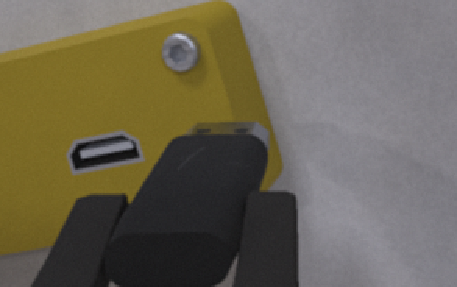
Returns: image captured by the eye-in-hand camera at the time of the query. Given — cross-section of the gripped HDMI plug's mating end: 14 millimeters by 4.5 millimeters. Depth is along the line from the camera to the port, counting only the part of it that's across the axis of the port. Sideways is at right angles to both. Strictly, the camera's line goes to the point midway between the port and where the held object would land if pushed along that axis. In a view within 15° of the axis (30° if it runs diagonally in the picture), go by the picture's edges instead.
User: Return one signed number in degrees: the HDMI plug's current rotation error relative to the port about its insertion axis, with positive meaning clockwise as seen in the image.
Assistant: 16
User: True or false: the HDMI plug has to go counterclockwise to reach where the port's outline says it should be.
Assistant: True.
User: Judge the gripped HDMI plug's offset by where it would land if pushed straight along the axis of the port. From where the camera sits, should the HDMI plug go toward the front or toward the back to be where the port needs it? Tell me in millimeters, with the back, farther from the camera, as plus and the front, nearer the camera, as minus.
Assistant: +26 mm
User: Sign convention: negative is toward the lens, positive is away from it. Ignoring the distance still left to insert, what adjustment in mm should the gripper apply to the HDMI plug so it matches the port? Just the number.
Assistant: 26
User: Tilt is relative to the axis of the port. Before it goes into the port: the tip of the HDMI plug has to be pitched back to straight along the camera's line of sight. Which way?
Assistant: Toward the lens
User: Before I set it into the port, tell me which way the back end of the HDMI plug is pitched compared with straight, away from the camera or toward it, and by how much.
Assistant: Toward the camera by 13°
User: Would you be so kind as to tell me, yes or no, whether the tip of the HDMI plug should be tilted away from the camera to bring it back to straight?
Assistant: No
